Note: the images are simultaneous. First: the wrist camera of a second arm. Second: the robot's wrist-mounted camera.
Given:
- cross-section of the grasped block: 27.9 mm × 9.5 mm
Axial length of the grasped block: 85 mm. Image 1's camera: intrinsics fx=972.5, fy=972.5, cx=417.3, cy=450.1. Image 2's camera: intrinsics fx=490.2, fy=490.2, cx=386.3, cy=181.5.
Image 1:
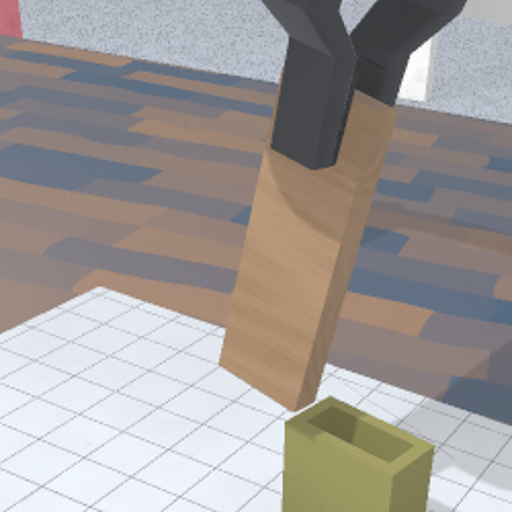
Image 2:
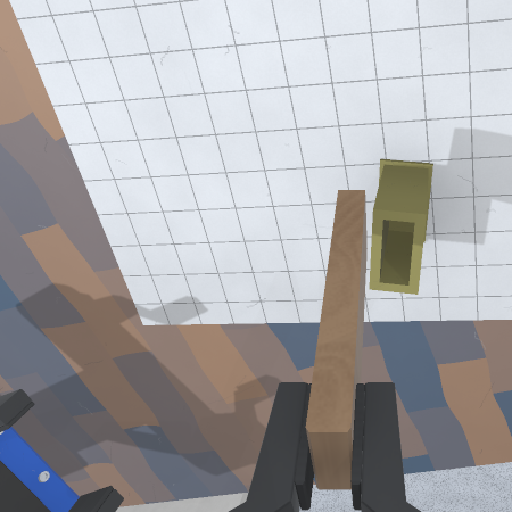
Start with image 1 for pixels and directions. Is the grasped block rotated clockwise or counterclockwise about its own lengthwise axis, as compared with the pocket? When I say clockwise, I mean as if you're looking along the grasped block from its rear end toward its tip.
Counterclockwise
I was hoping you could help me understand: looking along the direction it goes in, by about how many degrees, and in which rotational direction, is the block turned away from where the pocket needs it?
3° counterclockwise
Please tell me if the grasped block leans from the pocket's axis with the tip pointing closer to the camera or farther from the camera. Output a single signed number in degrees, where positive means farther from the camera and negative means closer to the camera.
1
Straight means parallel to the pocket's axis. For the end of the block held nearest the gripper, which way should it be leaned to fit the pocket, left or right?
left
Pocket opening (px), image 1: [359, 433]
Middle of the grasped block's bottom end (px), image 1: [265, 385]
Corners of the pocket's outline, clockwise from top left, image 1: [305, 421], [332, 405], [415, 445], [389, 463]
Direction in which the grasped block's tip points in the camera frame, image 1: [-0.29, 0.79, 0.54]
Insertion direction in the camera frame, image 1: [-0.11, 0.83, 0.55]
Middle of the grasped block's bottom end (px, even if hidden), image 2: [353, 219]
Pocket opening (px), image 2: [396, 253]
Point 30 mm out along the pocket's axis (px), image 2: [389, 301]
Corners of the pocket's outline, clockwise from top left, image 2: [383, 219], [414, 222], [408, 285], [379, 282]
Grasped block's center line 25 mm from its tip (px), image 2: [349, 268]
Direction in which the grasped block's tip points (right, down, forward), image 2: [0.00, -0.58, 0.82]
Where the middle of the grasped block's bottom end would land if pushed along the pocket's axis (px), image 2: [358, 201]
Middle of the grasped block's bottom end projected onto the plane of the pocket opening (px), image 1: [264, 425]
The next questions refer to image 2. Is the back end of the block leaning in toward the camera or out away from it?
away
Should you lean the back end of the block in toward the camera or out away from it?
toward
